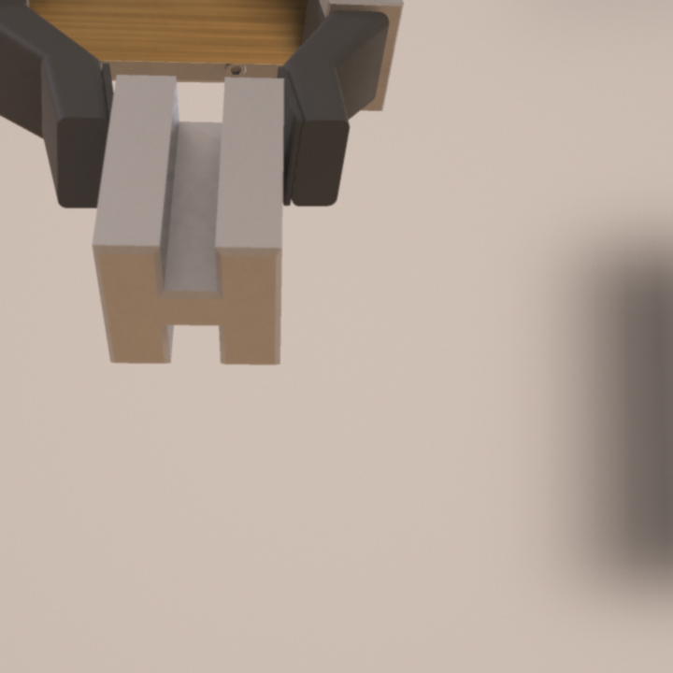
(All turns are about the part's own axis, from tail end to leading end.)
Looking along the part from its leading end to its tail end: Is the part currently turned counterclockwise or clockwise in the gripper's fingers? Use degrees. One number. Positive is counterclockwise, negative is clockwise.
7
